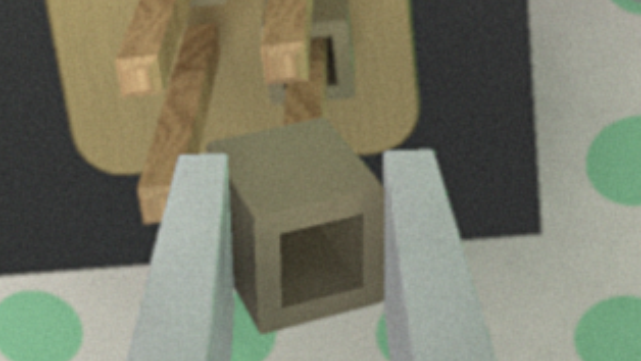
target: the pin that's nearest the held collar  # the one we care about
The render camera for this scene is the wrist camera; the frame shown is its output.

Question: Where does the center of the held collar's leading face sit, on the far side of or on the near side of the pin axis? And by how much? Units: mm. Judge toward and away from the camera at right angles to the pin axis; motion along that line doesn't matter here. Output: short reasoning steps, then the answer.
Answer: Leading end at (268, 183), pin at (284, 67)
Gap along the axis ≈ 25.6 mm
Pushed straight on, it lands at (277, 96)
Its miss has a component of 29.7 px to the far side
Scale that way ≈ 6.03 px/mm
Offset = 29.7 / 6.03 = 4.9 mm
=> Far side, 4.9 mm
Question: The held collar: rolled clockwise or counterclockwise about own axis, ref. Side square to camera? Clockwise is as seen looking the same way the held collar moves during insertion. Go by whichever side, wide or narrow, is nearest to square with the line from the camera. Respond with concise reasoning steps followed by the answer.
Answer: Across its leading end, its midline runs from (208, 197) to (327, 170)
Square to the camera, that would run from (216, 220) to (320, 146)
So it's rolled about 27° clockwise
=> Clockwise
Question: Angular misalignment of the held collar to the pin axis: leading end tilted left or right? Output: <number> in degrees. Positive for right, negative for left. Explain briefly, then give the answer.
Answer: Leading end at (268, 183)
10 mm back along its center line: (296, 224)
If it were straight, that would be at (264, 224)
The difference has a component of 32.1 px right
At about 8.06 px/mm, that's 32.1 / 8.06 = 4.0 mm
Its back end leans asin(4.0 / 10) = 24° that way, so its leading end points left
=> -24
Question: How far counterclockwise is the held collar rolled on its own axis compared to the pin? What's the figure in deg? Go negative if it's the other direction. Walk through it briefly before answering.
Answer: Across its leading end, its midline runs from (208, 197) to (327, 170)
Matched to the pin, that would run from (208, 202) to (326, 165)
So it's rolled about 5° clockwise
=> -5
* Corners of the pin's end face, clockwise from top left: (271, 58), (294, 56), (296, 76), (274, 79)
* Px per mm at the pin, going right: 6.7
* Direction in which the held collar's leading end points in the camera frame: [-0.35, -0.33, 0.87]
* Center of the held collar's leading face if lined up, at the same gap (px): (276, 150)
